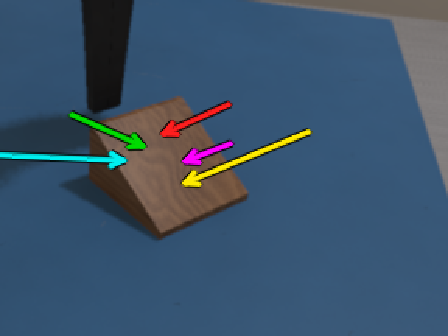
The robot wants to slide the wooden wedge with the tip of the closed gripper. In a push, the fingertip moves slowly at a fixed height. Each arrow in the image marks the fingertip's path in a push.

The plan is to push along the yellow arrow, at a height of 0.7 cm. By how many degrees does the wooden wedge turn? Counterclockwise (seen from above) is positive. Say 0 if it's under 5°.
-34
